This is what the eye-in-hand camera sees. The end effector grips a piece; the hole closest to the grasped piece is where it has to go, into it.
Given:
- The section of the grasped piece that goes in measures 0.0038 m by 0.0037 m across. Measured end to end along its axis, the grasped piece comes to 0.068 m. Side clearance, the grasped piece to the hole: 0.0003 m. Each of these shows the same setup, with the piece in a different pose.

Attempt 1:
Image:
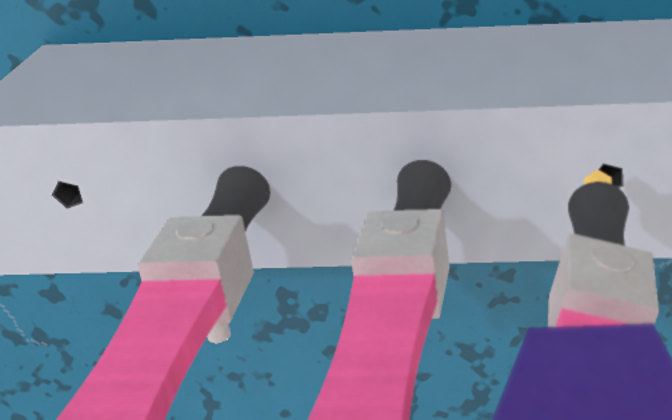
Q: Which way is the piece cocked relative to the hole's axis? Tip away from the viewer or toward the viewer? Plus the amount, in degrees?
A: 0.0°
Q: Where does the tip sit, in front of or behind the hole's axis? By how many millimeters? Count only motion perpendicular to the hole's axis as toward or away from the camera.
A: 4.2 mm in front
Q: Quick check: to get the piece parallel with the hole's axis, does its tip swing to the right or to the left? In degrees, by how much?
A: 0.0°
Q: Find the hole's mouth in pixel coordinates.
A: [608, 177]

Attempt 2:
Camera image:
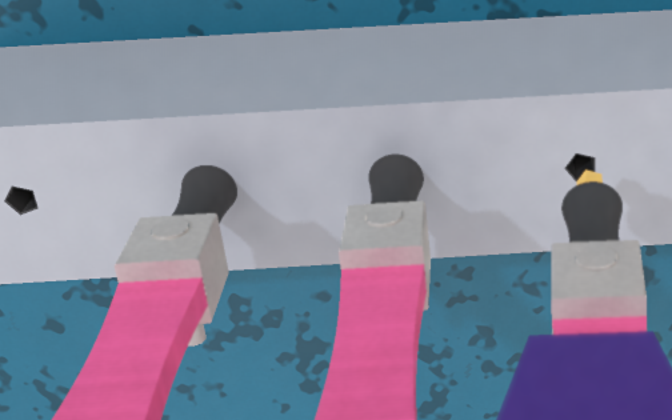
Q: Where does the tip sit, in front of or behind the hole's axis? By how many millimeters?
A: 3.0 mm in front
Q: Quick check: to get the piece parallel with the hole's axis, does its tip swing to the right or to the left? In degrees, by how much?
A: 4.3° left
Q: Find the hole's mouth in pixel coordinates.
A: [581, 167]

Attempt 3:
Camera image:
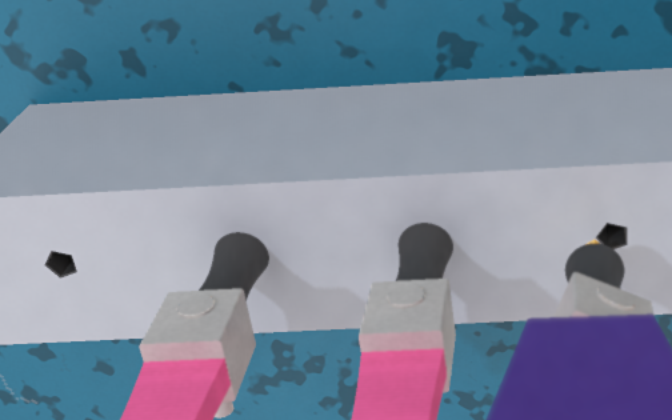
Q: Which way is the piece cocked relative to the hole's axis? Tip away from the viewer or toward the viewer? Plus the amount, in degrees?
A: 11.3° away
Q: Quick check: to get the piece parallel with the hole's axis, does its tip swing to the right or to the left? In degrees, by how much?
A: 0.0°
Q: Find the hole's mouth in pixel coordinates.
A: [612, 236]

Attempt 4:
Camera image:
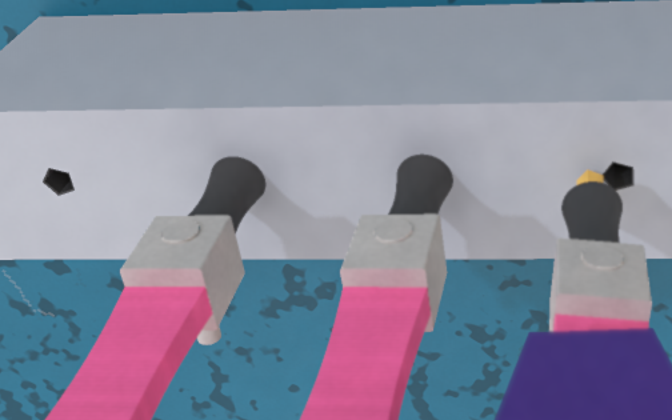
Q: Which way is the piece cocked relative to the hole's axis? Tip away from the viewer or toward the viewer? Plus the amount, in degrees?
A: 3.9° away
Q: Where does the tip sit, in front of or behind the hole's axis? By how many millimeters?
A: 0.0 mm
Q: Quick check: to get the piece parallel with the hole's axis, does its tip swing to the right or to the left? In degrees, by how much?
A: 3.5° right
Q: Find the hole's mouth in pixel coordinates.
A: [618, 176]

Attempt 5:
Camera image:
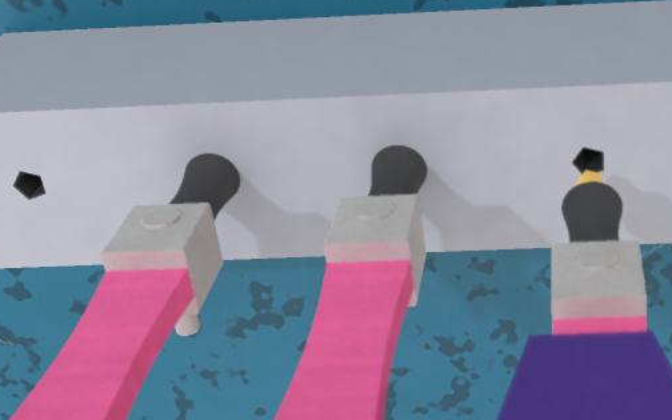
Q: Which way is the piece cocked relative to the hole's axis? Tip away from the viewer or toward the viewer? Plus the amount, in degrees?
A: 0.0°
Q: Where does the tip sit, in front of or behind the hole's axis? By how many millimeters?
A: 0.0 mm
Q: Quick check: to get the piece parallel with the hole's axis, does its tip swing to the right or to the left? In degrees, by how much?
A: 0.0°
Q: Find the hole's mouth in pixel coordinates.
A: [589, 161]

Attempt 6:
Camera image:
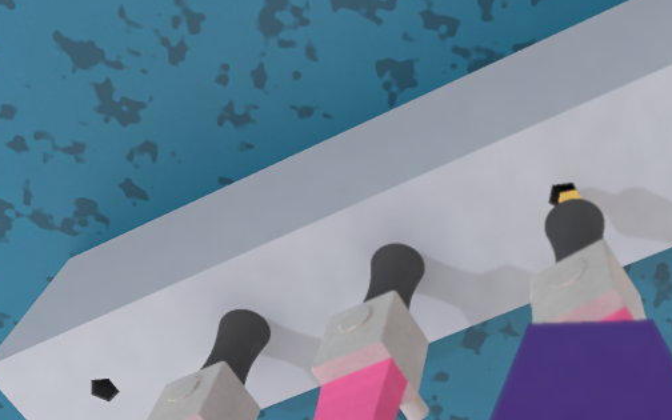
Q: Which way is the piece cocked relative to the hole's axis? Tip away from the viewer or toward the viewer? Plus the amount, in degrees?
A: 2.3° away
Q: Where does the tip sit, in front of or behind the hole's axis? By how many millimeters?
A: 0.6 mm in front
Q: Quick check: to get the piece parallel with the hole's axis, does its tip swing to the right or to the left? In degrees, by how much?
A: 4.6° right
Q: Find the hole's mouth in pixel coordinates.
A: [564, 196]

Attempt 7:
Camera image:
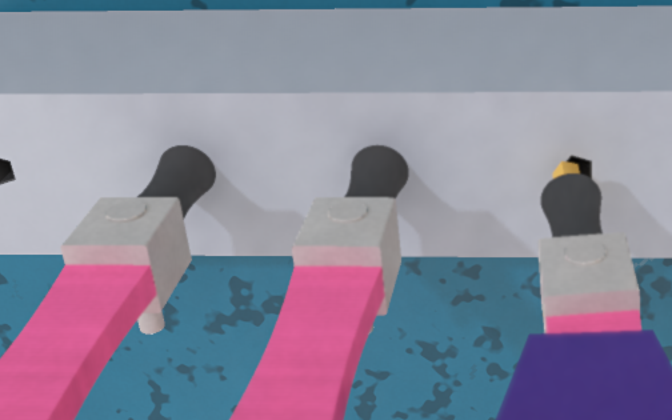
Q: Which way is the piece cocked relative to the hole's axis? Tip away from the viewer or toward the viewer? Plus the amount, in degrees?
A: 1.3° toward
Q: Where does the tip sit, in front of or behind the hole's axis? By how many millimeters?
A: 0.1 mm behind
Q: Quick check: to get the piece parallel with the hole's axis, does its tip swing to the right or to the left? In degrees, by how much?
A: 5.7° right
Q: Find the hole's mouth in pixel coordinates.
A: [576, 170]

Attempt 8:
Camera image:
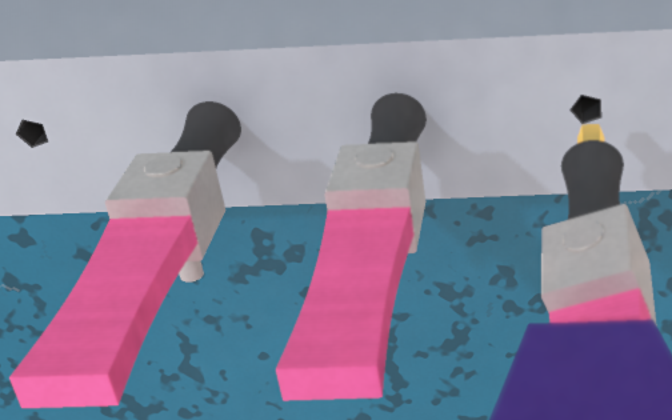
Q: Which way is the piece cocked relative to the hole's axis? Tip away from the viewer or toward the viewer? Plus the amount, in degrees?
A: 4.7° toward
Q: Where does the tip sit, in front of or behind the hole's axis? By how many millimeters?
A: 2.0 mm in front
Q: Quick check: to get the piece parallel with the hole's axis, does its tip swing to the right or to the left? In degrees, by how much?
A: 0.3° left
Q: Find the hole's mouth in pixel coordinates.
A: [587, 109]
